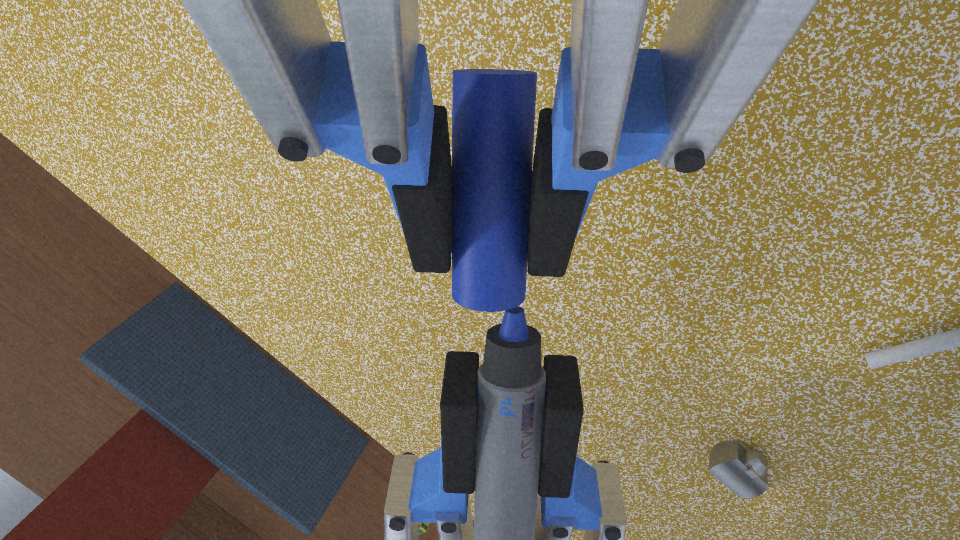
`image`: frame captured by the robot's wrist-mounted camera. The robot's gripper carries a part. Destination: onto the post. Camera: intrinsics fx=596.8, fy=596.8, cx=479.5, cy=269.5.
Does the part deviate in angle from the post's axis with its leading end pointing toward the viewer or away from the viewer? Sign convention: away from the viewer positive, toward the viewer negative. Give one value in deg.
0
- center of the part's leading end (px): [488, 296]
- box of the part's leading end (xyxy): [451, 282, 525, 312]
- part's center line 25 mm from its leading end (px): [491, 196]
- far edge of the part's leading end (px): [489, 282]
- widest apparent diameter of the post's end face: 18 px
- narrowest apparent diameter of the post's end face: 8 px
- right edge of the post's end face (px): [524, 310]
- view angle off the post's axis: 65 degrees
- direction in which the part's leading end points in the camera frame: [-0.02, 0.93, 0.37]
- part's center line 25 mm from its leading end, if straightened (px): [491, 196]
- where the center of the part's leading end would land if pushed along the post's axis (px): [488, 309]
